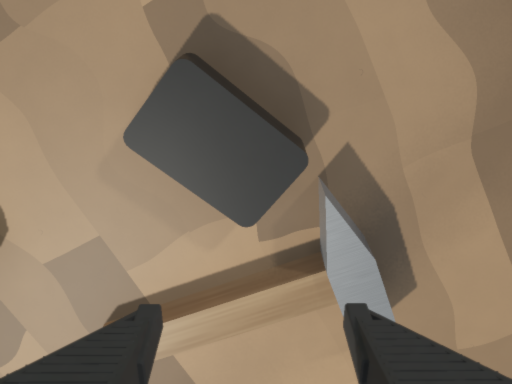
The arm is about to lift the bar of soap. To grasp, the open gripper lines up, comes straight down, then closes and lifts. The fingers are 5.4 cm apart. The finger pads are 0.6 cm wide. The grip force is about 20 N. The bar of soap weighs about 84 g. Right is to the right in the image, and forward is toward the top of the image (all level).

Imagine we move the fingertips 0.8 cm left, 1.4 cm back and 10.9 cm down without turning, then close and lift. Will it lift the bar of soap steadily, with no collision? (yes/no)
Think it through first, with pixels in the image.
Open fingertips: (186, 203) and (287, 203)
Their height above the table: 2.1 cm
Way in: clear.
The fingers overlap it by 0.3 cm from their tips.
They meet a corner or a slope.
That's too steep for friction to hold.
Answer: no

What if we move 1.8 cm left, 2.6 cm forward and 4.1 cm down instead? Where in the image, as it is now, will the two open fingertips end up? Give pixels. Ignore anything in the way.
(127, 183) and (277, 183)

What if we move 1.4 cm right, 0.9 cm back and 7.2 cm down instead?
(223, 227) and (343, 227)
